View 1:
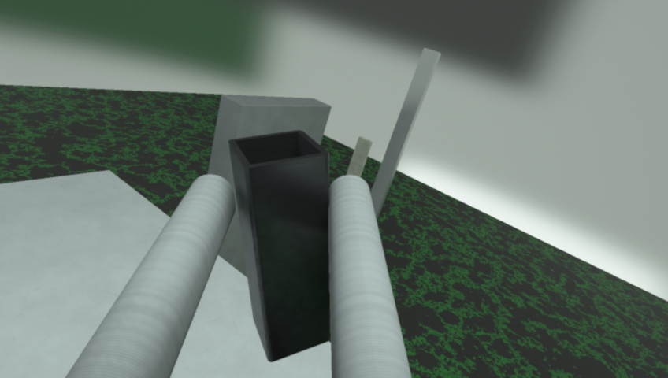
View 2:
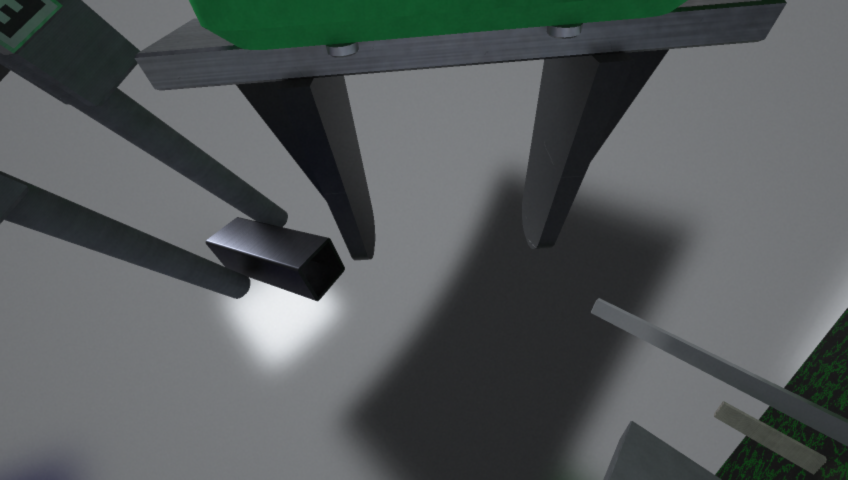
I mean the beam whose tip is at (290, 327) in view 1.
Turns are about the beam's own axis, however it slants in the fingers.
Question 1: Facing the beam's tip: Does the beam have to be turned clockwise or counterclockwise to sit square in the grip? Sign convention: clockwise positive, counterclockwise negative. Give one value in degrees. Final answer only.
-23
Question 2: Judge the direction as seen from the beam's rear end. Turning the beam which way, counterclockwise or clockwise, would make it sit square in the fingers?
Clockwise
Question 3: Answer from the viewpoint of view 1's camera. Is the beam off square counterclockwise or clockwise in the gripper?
Counterclockwise
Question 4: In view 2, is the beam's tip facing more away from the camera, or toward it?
Toward
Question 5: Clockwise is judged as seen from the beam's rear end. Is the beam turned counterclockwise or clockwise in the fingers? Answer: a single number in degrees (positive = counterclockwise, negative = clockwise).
23
